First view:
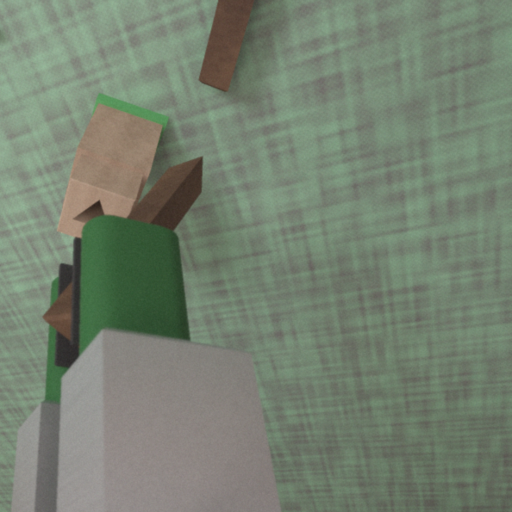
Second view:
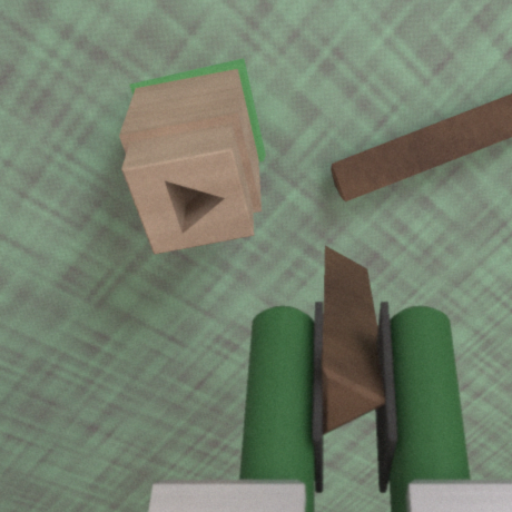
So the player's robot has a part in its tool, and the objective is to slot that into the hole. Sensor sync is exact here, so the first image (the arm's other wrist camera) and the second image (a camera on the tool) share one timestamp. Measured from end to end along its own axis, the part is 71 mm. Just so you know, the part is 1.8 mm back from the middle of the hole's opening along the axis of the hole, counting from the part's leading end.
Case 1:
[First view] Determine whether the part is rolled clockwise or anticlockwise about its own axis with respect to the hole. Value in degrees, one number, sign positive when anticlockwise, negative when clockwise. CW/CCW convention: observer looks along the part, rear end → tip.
-9
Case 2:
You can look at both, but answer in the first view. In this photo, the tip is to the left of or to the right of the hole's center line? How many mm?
26.7 mm right
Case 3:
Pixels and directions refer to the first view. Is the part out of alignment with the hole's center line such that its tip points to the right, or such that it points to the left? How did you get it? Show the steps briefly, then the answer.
Tip at [192, 170]
50 mm back along its center line: [113, 270]
If it were straight, that would be at [172, 288]
The difference has a component of 61.1 px to the left
At about 4.2 px/mm, that's 61.1 / 4.2 = 14.5 mm
Its rear end leans asin(14.5 / 50) = 17° that way, so its tip points to the right
So: Right
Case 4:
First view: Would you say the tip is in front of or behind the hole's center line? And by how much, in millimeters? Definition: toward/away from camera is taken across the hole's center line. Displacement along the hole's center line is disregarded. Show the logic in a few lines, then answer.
The first view: tip at [192, 170], hole at [93, 217]
The second view: tip at [339, 267], hole at [190, 204]
Let g be the gap along the axis, d the offset away from the first view's camera, and s the offset to the right in the first view
s ≈ 26.7 mm
In the first view it looks -23.6 mm out along the axis: 0.66 g + 0.75 d - 0.09 s = -23.6
In the second view it looks 38.7 mm across the axis (right is positive): -0.9 d + 0.44 s = 38.7
Solving: g = 1.9 mm, d = -29.9 mm
So: 29.9 mm in front
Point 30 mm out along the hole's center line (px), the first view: [71, 276]
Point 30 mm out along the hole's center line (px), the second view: [183, 275]
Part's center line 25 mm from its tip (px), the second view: [340, 302]
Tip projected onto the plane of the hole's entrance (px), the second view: [338, 264]
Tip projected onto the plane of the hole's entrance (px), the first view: [192, 167]
